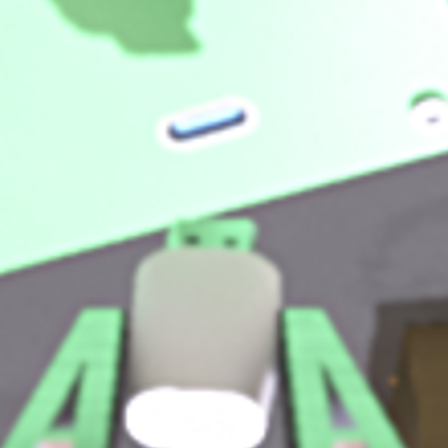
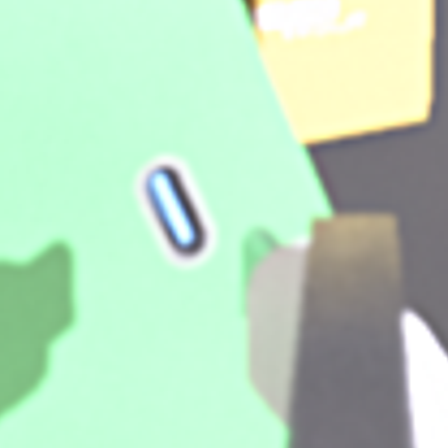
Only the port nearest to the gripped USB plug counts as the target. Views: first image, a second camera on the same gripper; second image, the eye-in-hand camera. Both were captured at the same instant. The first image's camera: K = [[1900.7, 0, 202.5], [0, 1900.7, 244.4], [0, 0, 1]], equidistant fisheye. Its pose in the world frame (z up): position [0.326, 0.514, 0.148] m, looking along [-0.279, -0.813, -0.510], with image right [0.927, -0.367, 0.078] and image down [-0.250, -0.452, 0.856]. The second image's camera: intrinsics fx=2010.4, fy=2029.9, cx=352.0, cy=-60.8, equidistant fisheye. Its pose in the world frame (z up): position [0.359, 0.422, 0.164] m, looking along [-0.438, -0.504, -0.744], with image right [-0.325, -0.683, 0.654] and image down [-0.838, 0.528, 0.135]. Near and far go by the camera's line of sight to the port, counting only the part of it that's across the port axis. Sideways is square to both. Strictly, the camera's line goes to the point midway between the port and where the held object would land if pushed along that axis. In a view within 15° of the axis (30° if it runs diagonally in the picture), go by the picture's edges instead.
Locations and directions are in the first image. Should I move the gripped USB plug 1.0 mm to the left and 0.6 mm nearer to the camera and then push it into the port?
Not yet. Swing the gripped USB plug's back end 3° to the right, pivoting on its tip. Turn it 22° anticlockwise, as seen from its back end. Then make that move, and push it straight in.
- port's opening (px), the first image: (207, 124)
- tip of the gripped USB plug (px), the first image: (213, 226)
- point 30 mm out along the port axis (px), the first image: (200, 342)
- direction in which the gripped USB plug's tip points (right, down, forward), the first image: [0.07, -0.70, 0.71]
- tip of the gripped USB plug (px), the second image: (255, 273)
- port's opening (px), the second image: (176, 212)
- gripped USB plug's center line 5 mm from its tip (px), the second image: (283, 305)
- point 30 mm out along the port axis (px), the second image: (342, 382)
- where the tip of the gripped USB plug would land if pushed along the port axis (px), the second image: (182, 200)
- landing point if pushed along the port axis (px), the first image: (216, 128)
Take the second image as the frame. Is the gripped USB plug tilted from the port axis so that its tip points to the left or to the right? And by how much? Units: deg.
right, 2°
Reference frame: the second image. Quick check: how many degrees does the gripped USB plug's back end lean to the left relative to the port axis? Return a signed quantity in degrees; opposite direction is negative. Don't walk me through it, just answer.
2
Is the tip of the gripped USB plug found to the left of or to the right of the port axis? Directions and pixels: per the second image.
right
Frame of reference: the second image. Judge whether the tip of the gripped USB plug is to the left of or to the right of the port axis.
right
